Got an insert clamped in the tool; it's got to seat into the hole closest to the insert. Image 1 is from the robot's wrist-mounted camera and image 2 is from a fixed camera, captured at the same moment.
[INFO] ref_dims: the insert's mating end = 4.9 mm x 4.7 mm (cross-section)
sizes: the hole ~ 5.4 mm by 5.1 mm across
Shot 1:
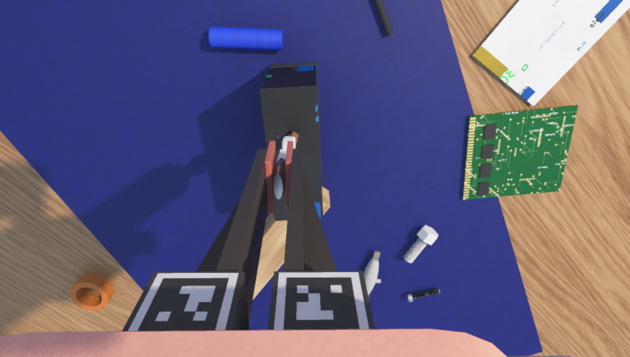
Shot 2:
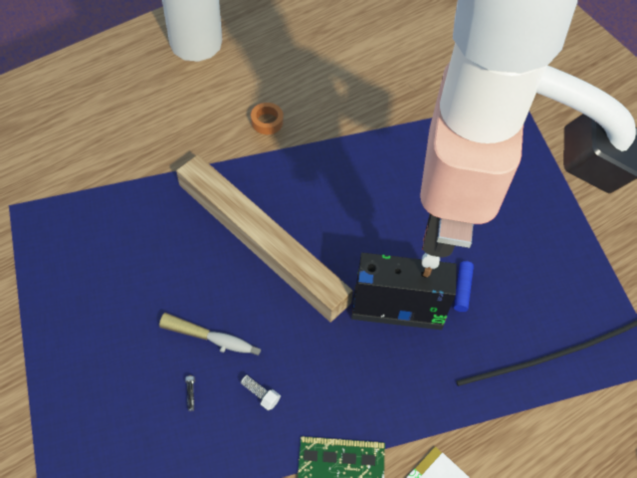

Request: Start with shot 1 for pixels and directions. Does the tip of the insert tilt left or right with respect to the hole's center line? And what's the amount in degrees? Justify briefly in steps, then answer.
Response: Tip at (293, 136)
50 mm back along its center line: (278, 185)
If it were straight, that would be at (287, 185)
The difference has a component of 8.5 px left
At about 2.85 px/mm, that's 8.5 / 2.85 = 3.0 mm
Its rear end leans asin(3.0 / 50) = 3° that way, so its tip points right
Answer: Right, 3 degrees

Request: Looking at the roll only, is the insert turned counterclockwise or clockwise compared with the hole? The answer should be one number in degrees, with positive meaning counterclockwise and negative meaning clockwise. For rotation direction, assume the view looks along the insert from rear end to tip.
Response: -4

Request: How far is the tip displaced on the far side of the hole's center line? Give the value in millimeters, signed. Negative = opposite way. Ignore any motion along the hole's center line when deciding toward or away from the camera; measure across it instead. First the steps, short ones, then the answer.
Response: Shot 1: tip at (293, 136), hole at (290, 136)
Shot 2: tip at (426, 274), hole at (424, 274)
Let g be the gap along the axis, d the offset away from shot 1's camera, and s the offset to the right in shot 1
s ≈ 1.3 mm
In shot 1 it looks -0.4 mm out along the axis: 0.35 g + 0.94 d - 0.01 s = -0.4
In shot 2 it looks 0.3 mm out along the axis: 0.49 g - 0.01 d - 0.87 s = 0.3
Solving: g = 2.9 mm, d = -1.5 mm
Answer: -1.5
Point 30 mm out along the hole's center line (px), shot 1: (286, 161)
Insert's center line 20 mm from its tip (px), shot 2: (430, 259)
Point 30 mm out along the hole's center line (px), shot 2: (430, 254)
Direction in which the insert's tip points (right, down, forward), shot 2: [-0.04, 0.56, 0.83]
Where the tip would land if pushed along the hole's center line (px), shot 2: (425, 276)
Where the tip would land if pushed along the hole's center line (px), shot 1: (293, 133)
